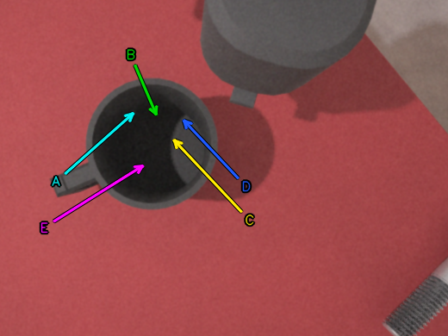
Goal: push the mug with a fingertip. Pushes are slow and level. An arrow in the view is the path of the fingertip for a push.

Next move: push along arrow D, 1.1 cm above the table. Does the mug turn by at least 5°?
Yes.
